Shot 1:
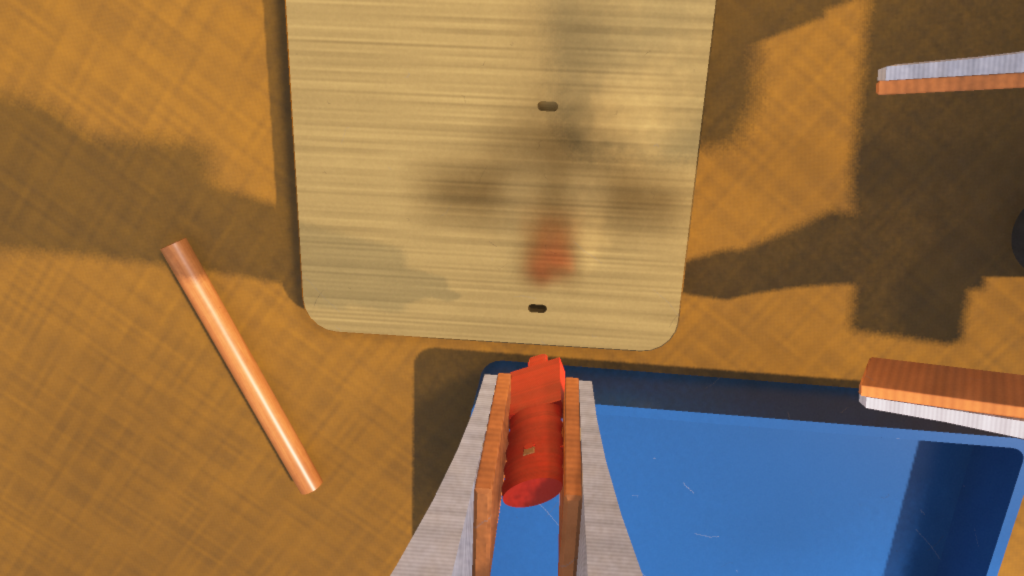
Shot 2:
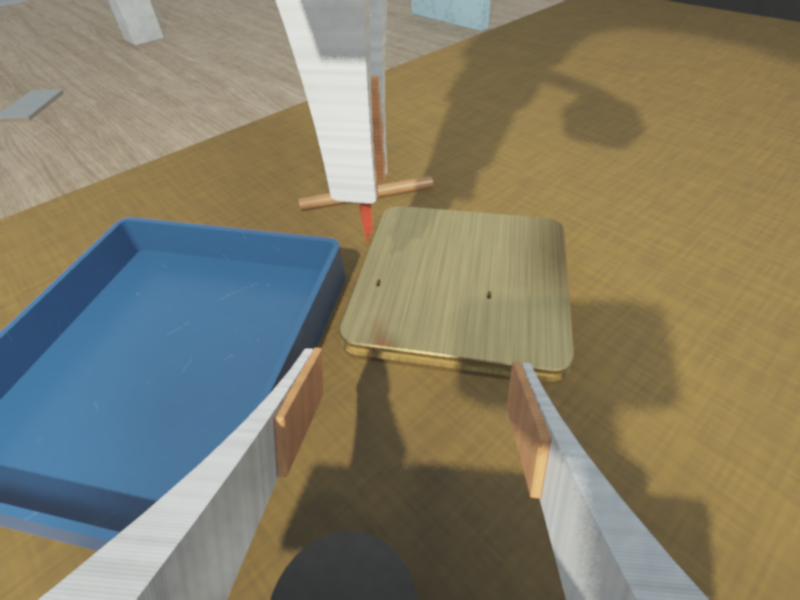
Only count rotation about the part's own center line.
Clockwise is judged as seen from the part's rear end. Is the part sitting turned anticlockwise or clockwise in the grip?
Anticlockwise
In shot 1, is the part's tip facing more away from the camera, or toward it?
Away
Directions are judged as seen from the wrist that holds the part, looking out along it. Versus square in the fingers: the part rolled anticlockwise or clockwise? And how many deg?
Anticlockwise, 22°
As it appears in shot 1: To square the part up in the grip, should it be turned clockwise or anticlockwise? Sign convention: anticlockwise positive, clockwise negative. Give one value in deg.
-22
